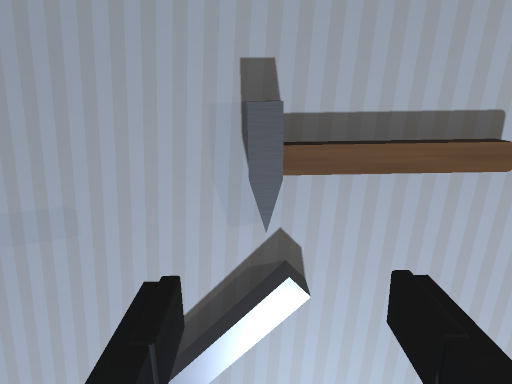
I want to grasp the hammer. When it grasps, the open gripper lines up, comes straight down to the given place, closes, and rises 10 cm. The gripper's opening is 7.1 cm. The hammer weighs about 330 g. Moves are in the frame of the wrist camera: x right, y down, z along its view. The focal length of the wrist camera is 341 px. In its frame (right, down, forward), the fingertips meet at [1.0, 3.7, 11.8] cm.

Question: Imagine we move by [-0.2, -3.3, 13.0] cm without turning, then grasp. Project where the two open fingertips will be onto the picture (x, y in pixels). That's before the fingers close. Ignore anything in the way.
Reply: [218, 199] and [316, 196]

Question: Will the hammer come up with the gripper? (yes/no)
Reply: yes

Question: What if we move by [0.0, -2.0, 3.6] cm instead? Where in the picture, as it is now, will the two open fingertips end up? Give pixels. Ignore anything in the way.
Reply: [199, 231] and [357, 228]

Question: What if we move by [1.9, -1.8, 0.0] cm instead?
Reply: [236, 250] and [442, 245]
